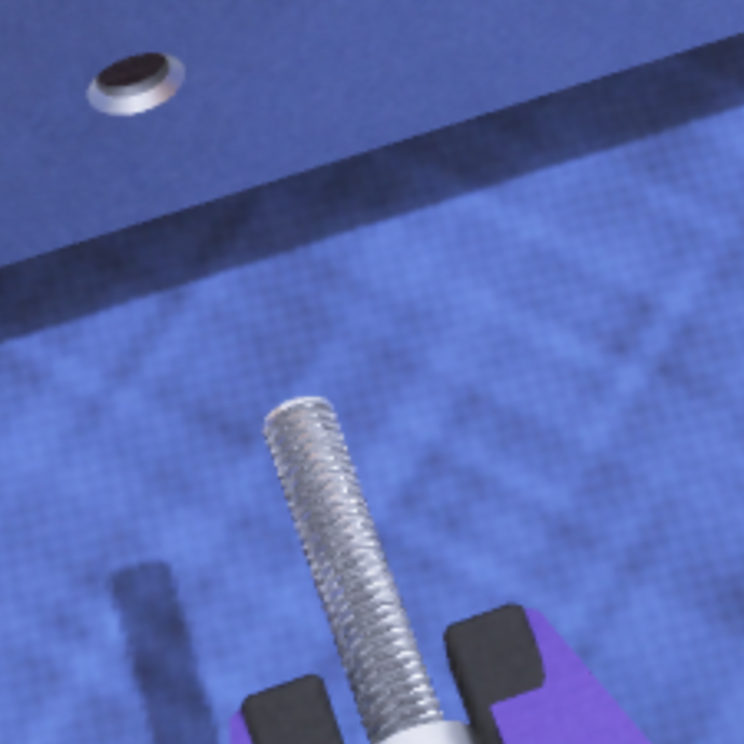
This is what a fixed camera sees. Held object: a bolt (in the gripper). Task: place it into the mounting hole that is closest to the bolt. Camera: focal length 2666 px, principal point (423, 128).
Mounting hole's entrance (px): (136, 84)
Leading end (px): (296, 416)
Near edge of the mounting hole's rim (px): (129, 64)
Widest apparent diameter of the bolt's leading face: 73 px
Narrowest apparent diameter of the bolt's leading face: 36 px
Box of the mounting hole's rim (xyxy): [99, 60, 173, 107]
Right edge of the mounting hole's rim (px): (172, 72)
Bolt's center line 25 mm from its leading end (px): (395, 697)
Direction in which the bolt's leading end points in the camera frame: [-0.32, -0.77, 0.56]
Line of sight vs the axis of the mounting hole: 56°
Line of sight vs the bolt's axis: 61°
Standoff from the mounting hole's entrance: 34 mm
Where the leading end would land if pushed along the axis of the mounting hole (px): (179, 77)

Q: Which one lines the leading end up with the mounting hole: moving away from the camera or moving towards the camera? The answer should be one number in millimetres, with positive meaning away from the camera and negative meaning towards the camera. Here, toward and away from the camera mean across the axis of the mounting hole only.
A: -1

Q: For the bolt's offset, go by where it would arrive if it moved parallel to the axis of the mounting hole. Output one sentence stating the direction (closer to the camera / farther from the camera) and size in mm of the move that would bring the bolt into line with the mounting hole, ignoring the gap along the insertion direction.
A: Move it 1 mm closer to the camera.

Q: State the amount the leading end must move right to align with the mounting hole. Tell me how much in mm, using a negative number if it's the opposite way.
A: -4

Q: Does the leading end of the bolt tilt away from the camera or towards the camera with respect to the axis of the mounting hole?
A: Away
